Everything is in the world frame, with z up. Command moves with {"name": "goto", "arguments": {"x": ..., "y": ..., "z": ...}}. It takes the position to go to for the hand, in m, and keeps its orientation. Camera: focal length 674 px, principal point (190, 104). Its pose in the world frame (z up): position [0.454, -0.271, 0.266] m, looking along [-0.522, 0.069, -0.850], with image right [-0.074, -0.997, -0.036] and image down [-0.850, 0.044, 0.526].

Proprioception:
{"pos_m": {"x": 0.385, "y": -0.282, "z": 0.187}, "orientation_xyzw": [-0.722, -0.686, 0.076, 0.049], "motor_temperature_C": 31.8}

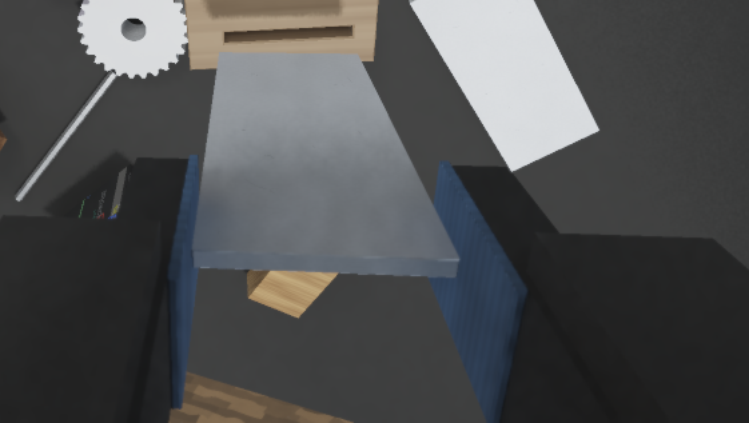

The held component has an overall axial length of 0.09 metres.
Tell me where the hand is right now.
{"x": 0.385, "y": -0.282, "z": 0.187}
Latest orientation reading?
[-0.722, -0.686, 0.076, 0.049]
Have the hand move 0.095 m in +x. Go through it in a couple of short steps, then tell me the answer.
Now at {"x": 0.385, "y": -0.282, "z": 0.187}
Move by {"x": 0.095, "y": 0.000, "z": 0.000}
x: 0.385 + 0.095 = 0.480
y: -0.282 + 0.000 = -0.282
z: 0.187 + 0.000 = 0.187
=> {"name": "goto", "arguments": {"x": 0.480, "y": -0.282, "z": 0.187}}
